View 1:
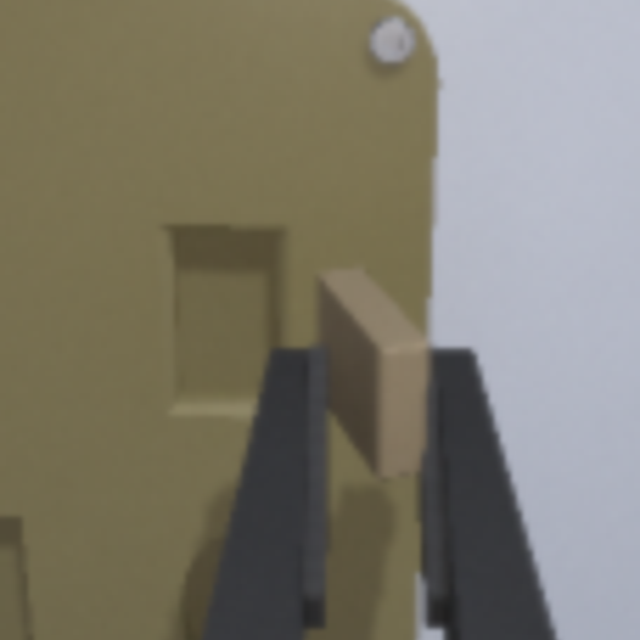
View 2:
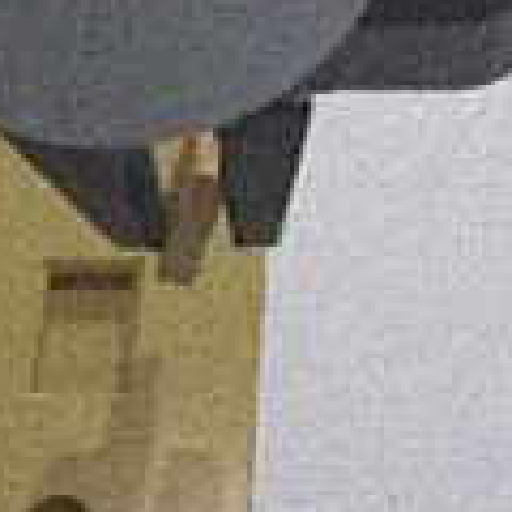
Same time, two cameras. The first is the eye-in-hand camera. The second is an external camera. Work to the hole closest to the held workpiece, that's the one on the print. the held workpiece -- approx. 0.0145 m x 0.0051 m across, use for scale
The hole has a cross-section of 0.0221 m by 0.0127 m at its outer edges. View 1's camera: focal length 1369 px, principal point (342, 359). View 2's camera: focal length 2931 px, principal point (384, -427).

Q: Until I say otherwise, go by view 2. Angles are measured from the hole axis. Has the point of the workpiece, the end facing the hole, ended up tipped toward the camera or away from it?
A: Away from it
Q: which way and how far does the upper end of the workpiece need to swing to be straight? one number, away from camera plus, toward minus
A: +4°
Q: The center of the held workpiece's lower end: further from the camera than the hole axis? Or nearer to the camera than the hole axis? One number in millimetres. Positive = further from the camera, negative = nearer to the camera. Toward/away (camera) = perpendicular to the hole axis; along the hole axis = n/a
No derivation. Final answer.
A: 2
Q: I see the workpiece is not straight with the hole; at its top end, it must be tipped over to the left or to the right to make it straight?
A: It must be tipped to the left.
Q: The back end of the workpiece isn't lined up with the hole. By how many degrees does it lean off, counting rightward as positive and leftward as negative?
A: +17°
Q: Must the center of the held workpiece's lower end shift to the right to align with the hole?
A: No
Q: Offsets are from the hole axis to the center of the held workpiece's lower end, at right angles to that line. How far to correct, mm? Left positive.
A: 14 mm
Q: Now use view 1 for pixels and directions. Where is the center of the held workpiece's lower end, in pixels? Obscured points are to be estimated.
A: (337, 329)
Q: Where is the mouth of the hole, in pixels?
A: (226, 324)
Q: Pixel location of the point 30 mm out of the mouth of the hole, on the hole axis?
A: (203, 435)
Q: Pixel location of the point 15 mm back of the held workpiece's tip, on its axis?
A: (381, 384)
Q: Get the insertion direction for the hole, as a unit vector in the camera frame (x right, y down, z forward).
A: [0.00, -0.40, 0.92]
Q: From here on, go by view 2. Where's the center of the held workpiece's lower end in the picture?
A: (176, 245)
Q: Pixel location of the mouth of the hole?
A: (83, 323)
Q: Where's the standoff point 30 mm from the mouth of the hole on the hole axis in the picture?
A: (65, 170)
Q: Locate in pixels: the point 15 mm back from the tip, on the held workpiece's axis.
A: (202, 173)
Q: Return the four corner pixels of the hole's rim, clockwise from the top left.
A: (47, 264), (135, 264), (121, 385), (29, 385)
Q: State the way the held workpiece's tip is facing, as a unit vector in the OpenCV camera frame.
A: [-0.28, 0.78, 0.55]
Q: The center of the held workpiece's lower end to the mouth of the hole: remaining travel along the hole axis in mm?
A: 11 mm
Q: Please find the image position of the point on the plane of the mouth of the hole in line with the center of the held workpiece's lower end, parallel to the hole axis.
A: (180, 301)
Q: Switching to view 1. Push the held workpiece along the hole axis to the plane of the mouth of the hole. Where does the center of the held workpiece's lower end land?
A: (337, 294)
